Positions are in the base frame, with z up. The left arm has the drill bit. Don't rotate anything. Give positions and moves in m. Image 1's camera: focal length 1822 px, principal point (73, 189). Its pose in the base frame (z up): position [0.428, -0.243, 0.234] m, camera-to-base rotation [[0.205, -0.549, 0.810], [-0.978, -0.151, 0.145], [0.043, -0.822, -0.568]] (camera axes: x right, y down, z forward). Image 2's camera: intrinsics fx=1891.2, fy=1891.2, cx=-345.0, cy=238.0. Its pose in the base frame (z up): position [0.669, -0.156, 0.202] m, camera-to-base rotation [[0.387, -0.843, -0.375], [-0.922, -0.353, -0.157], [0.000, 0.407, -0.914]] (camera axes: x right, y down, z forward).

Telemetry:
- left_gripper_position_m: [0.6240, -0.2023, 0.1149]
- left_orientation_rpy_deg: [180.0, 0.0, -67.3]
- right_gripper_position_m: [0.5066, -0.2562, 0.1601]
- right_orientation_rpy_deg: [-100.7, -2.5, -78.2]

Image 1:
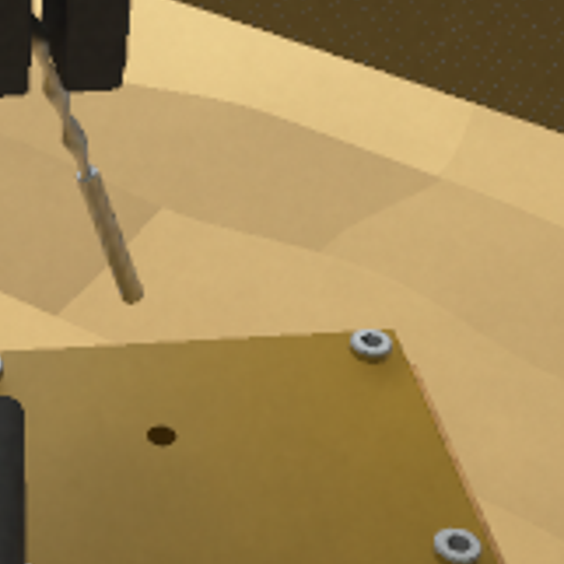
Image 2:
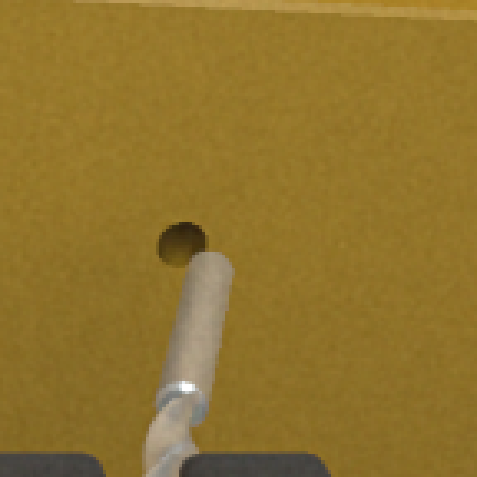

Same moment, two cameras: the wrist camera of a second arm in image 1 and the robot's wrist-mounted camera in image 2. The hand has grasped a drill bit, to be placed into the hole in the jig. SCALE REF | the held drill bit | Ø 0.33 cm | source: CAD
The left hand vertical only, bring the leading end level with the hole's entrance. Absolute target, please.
[0.6240, -0.2023, 0.0945]
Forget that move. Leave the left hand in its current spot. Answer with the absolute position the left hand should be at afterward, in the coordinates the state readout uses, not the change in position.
[0.6240, -0.2023, 0.1149]
